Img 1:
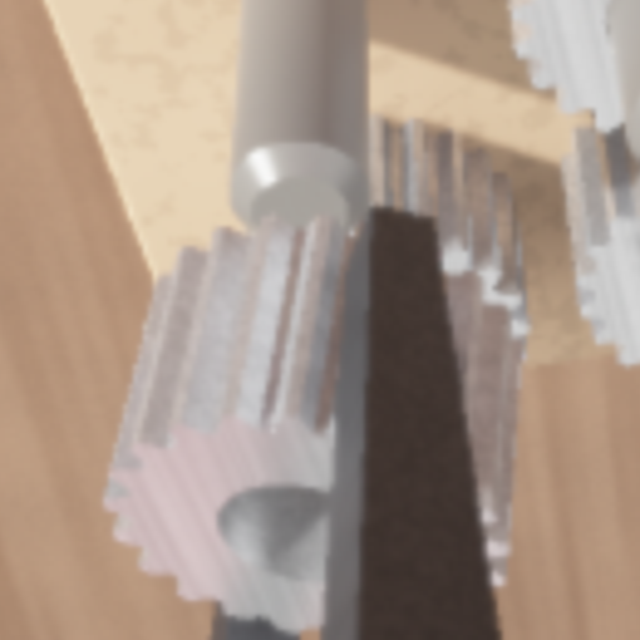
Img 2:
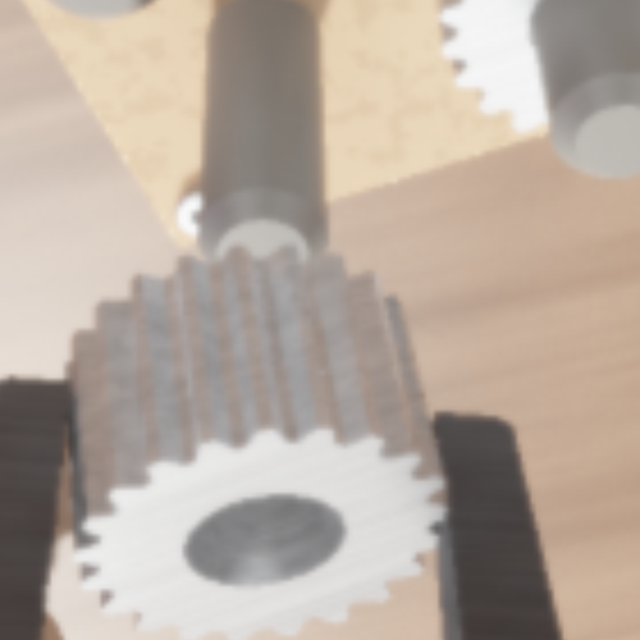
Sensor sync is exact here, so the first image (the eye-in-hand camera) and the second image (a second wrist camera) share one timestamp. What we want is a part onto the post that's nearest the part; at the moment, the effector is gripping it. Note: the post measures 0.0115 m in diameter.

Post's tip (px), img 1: x=299, y=212
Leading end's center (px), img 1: x=335, y=334
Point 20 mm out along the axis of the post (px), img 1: x=293, y=422
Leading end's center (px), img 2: x=237, y=356
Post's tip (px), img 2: x=262, y=253
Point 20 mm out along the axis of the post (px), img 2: x=261, y=449
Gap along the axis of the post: 13 mm
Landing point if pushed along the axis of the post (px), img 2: x=239, y=231
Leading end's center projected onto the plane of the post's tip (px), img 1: x=336, y=199
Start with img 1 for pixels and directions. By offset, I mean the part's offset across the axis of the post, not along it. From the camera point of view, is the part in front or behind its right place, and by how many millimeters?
In front, 1 mm
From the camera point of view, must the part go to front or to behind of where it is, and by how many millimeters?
To behind, 1 mm
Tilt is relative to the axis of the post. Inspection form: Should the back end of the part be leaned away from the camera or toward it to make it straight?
The back end should be leaned 7° toward the camera.
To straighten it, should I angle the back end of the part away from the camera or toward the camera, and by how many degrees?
Toward the camera, 7 degrees
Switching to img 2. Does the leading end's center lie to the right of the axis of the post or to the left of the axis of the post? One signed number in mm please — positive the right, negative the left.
-2
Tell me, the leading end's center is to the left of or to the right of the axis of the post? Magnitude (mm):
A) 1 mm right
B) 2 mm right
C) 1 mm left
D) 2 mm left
D
